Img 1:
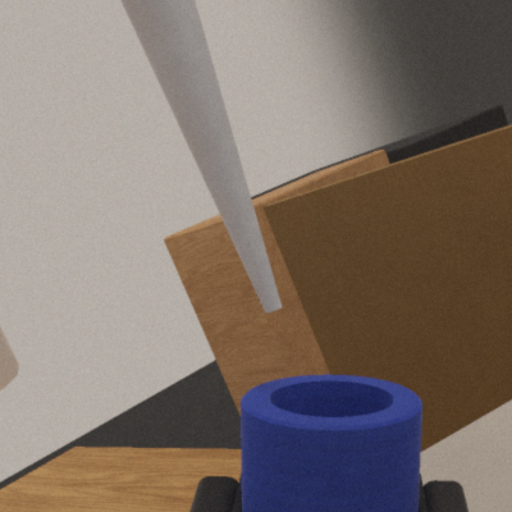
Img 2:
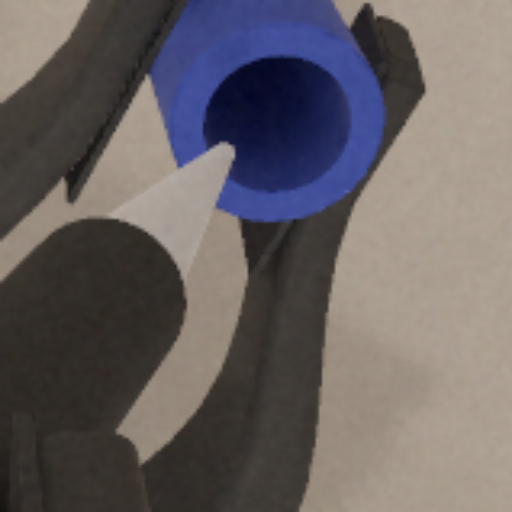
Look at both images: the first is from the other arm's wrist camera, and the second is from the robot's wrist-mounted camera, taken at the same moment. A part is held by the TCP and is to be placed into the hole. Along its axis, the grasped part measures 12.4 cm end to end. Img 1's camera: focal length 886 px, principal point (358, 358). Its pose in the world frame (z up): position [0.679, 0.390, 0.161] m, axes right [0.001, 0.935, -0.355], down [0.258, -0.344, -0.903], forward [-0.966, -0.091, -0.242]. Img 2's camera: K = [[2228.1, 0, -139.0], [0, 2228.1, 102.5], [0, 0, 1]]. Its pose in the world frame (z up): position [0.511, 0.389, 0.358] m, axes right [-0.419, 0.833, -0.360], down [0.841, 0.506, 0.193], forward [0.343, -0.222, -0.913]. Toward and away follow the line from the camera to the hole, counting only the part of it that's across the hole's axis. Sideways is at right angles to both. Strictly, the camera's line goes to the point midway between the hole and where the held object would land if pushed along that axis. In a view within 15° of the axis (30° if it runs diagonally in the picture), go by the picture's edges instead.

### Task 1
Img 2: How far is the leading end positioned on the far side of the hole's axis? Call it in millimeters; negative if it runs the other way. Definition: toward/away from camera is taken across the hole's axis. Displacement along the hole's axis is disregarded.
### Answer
-4.1
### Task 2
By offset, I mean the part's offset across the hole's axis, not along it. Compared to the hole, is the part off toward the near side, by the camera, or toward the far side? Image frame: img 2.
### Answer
Toward the near side, 4.1 mm.
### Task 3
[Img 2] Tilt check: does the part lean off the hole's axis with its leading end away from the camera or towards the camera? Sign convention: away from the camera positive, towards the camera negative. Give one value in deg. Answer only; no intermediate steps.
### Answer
16.0
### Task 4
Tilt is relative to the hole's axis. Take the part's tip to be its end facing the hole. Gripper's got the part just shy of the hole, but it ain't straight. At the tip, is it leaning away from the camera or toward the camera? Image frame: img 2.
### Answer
Away
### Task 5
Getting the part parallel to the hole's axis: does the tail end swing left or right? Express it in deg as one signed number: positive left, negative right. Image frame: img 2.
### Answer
-12.5
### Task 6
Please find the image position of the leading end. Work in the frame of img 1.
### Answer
(273, 309)
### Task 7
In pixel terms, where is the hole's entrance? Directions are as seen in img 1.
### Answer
(331, 397)
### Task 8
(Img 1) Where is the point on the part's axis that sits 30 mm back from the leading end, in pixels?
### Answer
(180, 58)
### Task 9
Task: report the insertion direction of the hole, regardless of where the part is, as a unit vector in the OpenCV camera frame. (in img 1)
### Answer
[-0.02, 0.97, 0.25]
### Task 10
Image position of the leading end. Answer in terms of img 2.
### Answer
(224, 152)
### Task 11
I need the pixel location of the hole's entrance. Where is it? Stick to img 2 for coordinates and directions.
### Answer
(277, 124)
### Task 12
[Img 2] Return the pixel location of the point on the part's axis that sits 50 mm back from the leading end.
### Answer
(116, 282)
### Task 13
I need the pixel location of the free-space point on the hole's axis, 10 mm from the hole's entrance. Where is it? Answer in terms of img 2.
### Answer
(292, 161)
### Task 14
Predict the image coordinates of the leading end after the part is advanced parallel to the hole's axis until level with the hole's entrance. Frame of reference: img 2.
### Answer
(209, 111)
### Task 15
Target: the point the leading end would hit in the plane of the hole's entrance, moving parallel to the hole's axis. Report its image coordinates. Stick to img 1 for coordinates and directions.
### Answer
(273, 400)
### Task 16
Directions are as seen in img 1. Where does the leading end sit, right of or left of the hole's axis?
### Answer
Left
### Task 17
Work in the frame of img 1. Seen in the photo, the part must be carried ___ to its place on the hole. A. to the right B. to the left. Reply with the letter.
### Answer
A
